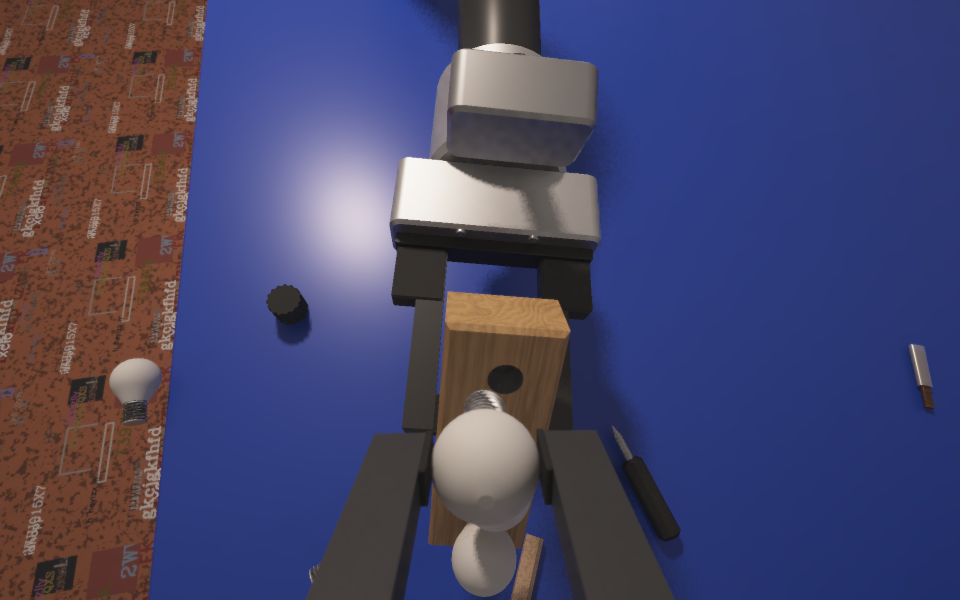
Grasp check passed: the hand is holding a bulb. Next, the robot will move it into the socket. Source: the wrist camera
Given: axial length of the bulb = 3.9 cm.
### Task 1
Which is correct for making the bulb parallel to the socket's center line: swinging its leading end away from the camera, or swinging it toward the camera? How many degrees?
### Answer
Toward, 12°
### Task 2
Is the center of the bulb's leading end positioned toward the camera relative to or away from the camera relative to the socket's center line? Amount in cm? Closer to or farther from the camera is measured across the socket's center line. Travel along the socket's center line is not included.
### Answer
Toward, 0.78 cm
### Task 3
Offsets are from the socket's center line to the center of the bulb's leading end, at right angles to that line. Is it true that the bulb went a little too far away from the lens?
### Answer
No
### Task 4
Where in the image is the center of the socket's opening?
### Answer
(505, 379)
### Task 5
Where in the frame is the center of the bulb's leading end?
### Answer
(484, 407)
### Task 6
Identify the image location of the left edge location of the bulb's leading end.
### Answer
(464, 409)
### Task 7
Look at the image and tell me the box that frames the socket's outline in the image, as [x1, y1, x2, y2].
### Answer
[487, 364, 523, 394]
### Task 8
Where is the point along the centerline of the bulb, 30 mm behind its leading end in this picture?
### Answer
(485, 473)
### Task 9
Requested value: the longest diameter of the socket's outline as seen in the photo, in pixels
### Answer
36 px
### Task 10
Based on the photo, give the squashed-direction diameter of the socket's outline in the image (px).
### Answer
29 px
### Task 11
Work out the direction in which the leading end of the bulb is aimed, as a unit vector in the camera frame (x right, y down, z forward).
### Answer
[0.01, -0.26, 0.96]
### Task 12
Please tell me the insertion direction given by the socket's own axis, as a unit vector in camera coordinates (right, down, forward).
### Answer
[-0.02, -0.45, 0.89]
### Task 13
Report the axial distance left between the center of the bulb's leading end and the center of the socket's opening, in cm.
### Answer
2.23 cm
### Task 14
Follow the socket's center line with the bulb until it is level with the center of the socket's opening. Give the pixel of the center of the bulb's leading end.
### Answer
(481, 363)
